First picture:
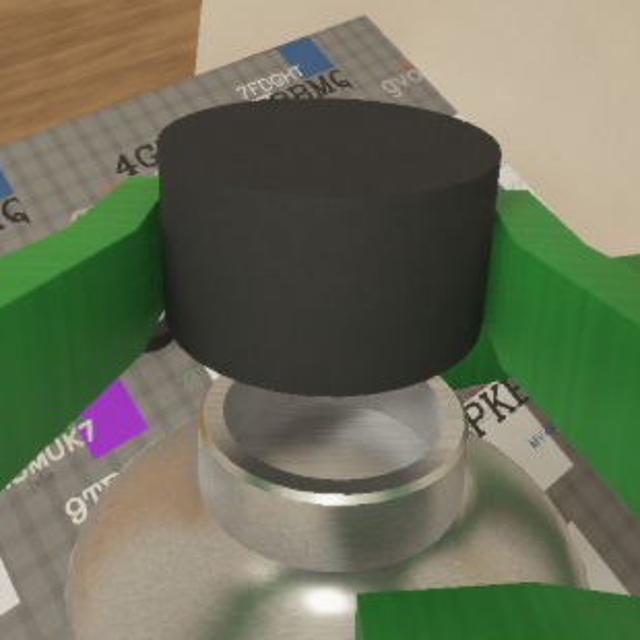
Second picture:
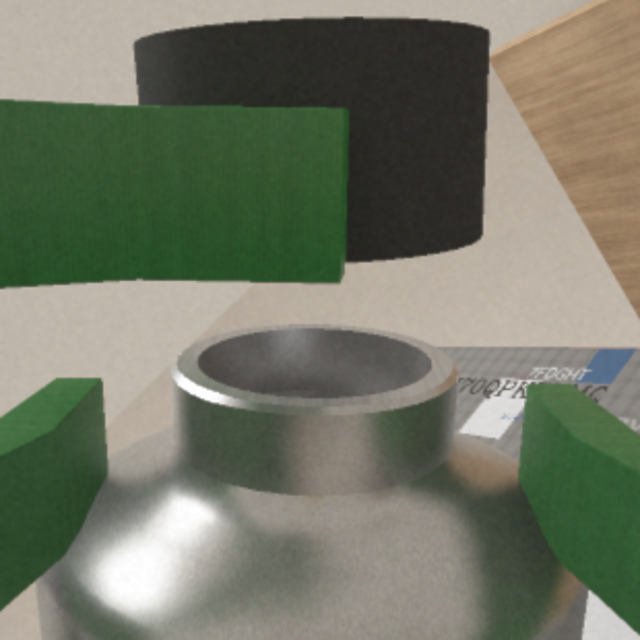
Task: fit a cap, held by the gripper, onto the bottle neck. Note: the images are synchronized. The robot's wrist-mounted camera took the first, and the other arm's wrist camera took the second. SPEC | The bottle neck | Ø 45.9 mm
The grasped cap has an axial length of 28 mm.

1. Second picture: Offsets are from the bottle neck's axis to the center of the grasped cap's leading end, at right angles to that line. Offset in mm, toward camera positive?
-2 mm

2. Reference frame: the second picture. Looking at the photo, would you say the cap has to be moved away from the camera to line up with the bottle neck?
No

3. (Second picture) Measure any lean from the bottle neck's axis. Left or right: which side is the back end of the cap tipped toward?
Left

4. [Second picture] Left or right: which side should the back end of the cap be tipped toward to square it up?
Right
